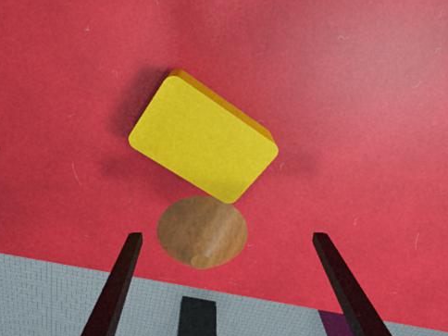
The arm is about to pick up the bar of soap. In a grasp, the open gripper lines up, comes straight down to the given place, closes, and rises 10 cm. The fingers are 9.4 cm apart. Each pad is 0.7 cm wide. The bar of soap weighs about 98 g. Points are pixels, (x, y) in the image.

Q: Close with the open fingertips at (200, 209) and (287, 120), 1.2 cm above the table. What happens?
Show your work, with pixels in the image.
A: Way in: clear.
The fingers overlap it by 1.3 cm from their tips.
Width at the pads: 5.5 cm
Once gripped, the pads press on it head-on.
Weight: about 98 g
Center of mass: (204, 138), 3.5 cm horizontally from the middle of where it's gripped
The pads can hold that.
Answer: It's held firmly, and lifts cleanly.
